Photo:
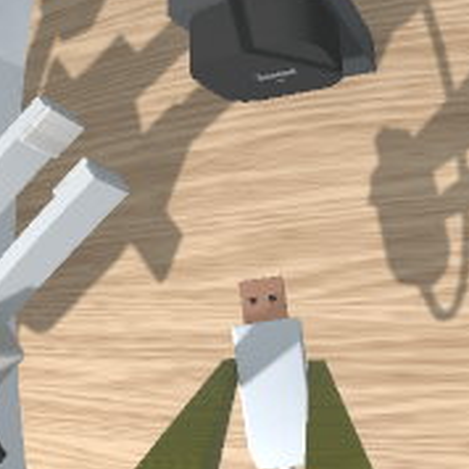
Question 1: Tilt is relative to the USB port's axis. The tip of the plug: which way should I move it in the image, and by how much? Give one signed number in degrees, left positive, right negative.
-4°
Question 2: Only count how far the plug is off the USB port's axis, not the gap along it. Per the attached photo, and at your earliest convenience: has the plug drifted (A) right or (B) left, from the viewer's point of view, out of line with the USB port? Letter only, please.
B
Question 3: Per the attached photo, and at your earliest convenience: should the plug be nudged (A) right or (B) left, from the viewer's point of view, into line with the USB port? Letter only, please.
A
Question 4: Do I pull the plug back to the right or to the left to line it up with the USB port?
right
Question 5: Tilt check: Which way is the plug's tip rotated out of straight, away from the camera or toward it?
The tip is rotated 5° away from the camera.
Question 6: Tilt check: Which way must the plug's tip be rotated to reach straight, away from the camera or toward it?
The tip must be rotated 5° toward the camera.
